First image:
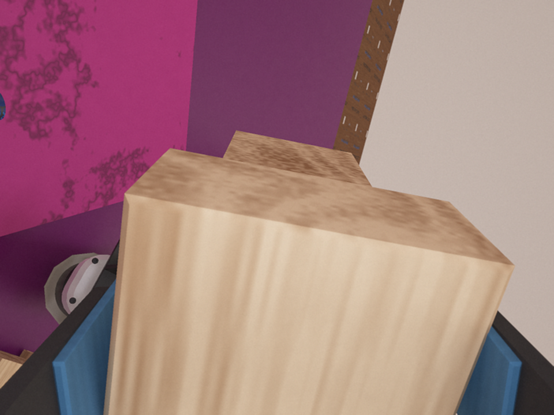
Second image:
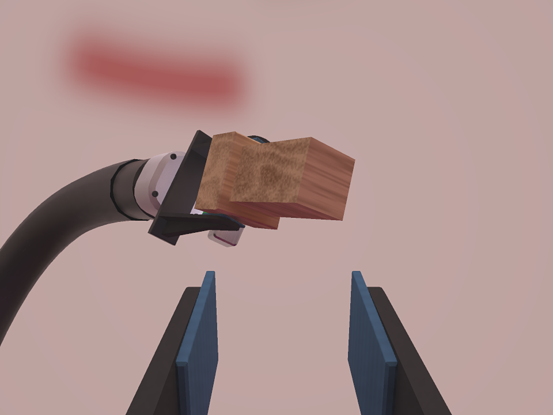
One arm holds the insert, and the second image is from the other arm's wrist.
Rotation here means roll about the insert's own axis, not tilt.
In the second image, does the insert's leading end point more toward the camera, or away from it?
Toward
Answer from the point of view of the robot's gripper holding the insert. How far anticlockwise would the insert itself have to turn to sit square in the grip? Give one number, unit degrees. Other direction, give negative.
11
